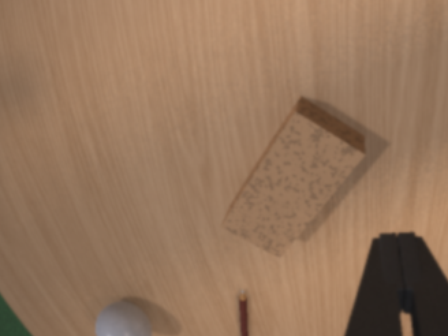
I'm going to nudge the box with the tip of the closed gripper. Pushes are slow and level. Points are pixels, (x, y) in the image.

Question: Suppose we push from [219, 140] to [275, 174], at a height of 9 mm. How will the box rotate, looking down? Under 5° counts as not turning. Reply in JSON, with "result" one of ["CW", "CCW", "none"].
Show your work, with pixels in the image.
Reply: In the image, it goes mostly right.
The center of mass is at [288, 183]. Projected to the push's height, it's at [289, 179].
The push's line passes through the center of mass.
Pushing right, through the center of mass, slides it with almost no turn.
Answer: {"result": "none"}
